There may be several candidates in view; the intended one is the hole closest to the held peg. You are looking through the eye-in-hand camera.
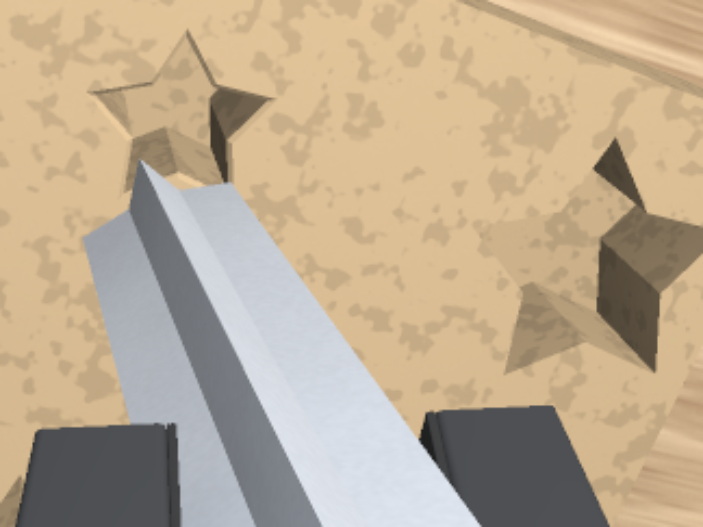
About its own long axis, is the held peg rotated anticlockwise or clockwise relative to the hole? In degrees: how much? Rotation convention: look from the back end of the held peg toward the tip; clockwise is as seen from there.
Anticlockwise, 21°

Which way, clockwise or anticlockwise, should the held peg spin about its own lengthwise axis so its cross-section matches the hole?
Clockwise

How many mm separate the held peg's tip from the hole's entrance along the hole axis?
14.0 mm

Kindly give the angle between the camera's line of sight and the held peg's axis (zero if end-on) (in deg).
19°

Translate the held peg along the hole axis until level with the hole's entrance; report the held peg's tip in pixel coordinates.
(156, 192)

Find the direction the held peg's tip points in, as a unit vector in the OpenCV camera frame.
[-0.23, -0.18, 0.96]

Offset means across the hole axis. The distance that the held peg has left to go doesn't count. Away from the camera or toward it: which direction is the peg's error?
Away from the camera.

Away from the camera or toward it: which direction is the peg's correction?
Toward the camera.

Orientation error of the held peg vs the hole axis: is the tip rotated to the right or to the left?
Left

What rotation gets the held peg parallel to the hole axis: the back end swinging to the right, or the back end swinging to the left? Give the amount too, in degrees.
Left, 4°

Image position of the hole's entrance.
(181, 126)

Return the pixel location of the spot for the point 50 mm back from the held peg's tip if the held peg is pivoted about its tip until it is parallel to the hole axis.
(210, 442)

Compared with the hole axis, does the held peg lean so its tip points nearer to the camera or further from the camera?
Further

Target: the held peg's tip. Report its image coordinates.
(164, 231)
